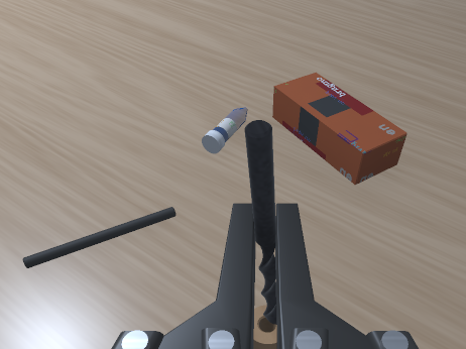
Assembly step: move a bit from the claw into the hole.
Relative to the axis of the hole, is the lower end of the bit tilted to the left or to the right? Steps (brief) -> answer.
Lower end at (271, 318)
50 mm back along its center line: (264, 216)
If it were straight, that would be at (279, 206)
The difference has a component of 14.3 px to the left
At about 4.31 px/mm, that's 14.3 / 4.31 = 3.3 mm
Its back end leans asin(3.3 / 50) = 4° that way, so its lower end points to the right
Answer: Right
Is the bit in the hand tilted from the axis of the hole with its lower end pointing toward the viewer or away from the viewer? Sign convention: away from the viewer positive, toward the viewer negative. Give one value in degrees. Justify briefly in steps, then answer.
Lower end at (271, 318)
50 mm back along its center line: (264, 216)
If it were straight, that would be at (279, 206)
The difference has a component of 10.5 px toward the viewer
At about 3.03 px/mm, that's 10.5 / 3.03 = 3.5 mm
Its back end leans asin(3.5 / 50) = 4° that way, so its lower end points away from the viewer
Answer: 4
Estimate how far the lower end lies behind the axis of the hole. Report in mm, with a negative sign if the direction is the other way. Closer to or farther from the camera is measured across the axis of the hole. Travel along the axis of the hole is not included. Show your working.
Lower end at (271, 318), hole at (267, 323)
Gap along the axis ≈ 4.0 mm
Pushed straight in, it lands at (271, 325)
Its miss has a component of 1.3 px toward the viewer
Scale that way ≈ 2.67 px/mm
Offset = 1.3 / 2.67 = 0.5 mm
Answer: -0.5
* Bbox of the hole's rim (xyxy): [259, 316, 276, 331]
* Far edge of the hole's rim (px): (268, 316)
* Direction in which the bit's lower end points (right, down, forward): [0.04, 0.62, 0.79]
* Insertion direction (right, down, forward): [-0.03, 0.67, 0.75]
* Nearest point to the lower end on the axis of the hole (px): (268, 317)
